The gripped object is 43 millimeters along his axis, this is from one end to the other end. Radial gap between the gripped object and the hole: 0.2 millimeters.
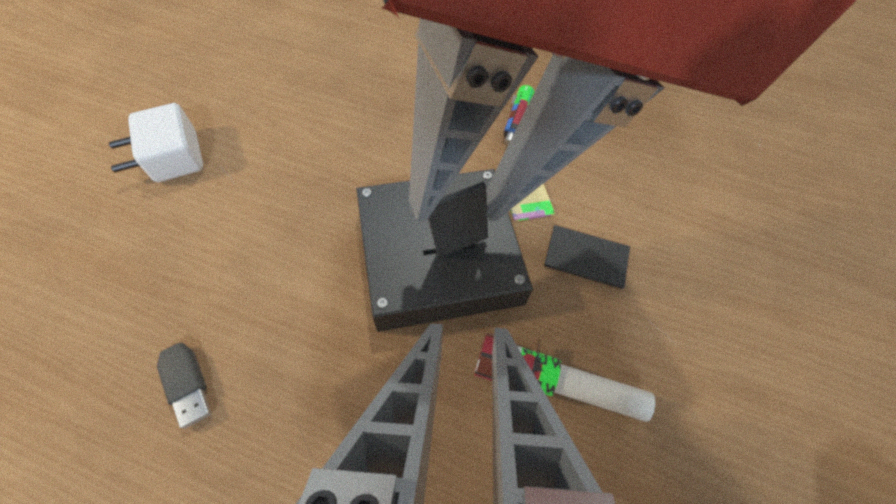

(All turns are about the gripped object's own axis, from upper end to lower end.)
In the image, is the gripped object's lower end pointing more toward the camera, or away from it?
Away
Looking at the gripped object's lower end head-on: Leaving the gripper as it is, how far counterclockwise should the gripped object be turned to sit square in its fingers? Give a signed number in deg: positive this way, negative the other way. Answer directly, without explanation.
+2
